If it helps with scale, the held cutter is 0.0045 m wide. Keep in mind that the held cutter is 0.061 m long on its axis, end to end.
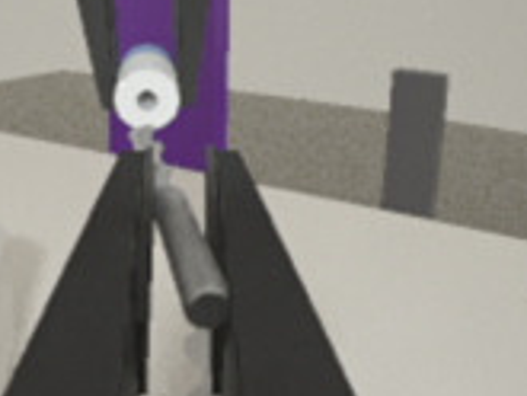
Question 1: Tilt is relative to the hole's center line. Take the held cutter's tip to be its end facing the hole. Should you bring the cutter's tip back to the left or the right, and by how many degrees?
The right, 5.7°

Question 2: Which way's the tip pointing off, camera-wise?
Away from the camera.

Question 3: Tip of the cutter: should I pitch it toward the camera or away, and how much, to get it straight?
Toward, 4.4°

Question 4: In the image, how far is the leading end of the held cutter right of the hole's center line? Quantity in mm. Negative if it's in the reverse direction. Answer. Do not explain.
-1

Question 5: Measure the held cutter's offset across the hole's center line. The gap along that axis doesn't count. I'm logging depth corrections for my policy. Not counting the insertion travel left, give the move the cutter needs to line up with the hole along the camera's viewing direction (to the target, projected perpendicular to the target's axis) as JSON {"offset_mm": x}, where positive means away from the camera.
{"offset_mm": 4}

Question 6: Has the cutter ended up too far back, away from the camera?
No
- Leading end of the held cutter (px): [142, 131]
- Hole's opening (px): [147, 100]
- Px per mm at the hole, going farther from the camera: 4.6
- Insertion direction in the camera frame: [-0.03, -0.39, 0.92]
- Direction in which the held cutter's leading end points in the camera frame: [-0.13, -0.32, 0.94]
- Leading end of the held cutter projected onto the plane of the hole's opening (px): [143, 82]
